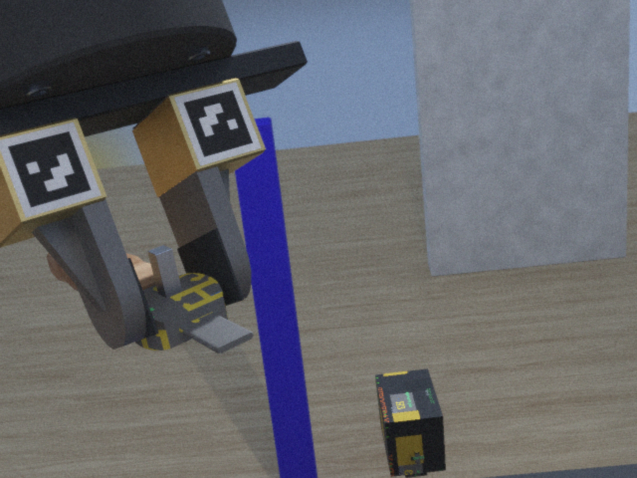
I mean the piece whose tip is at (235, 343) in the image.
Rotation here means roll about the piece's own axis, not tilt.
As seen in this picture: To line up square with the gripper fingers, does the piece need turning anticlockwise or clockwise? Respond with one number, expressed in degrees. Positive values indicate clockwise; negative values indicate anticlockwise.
+2.7
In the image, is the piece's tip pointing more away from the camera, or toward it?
toward
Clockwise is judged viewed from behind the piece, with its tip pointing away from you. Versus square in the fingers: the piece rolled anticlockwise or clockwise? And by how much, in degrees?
2.7 degrees clockwise
